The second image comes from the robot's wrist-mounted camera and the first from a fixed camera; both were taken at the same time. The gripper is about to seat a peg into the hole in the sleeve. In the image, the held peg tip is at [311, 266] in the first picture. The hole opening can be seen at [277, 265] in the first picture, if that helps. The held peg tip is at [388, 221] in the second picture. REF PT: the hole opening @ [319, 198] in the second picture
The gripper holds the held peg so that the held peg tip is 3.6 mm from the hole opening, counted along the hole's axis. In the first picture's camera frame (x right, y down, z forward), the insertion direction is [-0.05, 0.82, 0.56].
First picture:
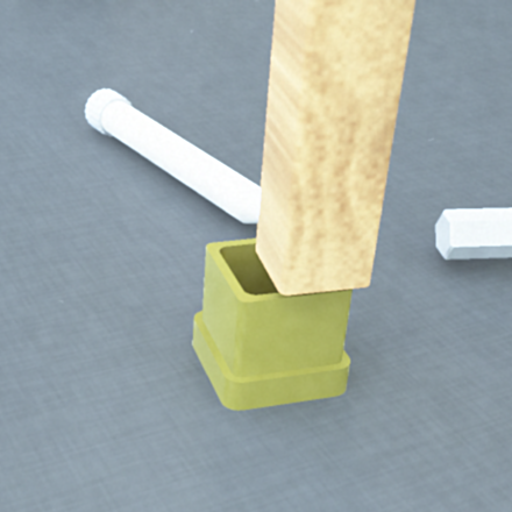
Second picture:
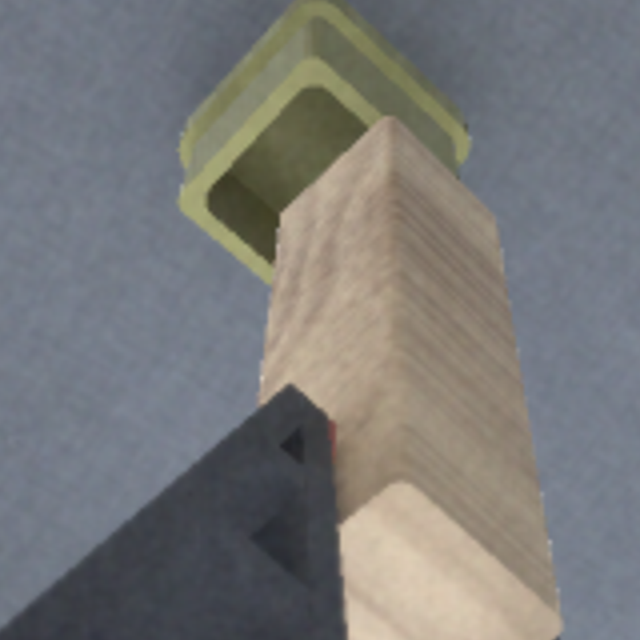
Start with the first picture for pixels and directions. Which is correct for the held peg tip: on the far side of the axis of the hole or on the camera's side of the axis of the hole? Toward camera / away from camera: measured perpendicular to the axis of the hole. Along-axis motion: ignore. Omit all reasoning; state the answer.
Camera's side

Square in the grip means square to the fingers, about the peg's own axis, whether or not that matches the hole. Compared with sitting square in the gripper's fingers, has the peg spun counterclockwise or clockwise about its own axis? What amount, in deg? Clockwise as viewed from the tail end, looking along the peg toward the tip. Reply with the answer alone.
1° clockwise

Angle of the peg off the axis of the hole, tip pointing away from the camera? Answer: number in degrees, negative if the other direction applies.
1
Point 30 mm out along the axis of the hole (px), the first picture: [290, 142]
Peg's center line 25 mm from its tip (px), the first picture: [323, 162]
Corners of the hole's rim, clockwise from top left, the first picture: [216, 247], [305, 238], [342, 285], [247, 296]
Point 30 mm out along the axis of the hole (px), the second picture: [311, 289]
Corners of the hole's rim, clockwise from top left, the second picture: [313, 76], [442, 194], [325, 312], [196, 202]
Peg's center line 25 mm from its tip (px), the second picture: [390, 303]
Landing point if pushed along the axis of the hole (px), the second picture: [388, 211]
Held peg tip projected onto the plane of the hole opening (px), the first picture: [309, 280]
